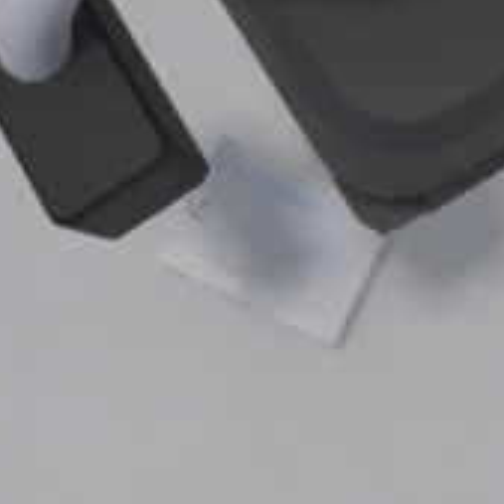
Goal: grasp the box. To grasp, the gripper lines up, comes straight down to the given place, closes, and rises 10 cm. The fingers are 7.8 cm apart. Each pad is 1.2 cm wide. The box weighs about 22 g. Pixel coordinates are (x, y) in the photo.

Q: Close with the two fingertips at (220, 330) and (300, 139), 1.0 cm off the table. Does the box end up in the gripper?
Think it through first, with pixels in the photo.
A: Way in: clear.
The fingers overlap it by 1.4 cm from their tips.
Width at the pads: 5.2 cm
Once gripped, the pads press on it about 5° from head-on.
Weight: about 22 g
Center of mass: (278, 243), 0.8 cm horizontally from the middle of where it's gripped
The pads can hold that.
Answer: Yes.
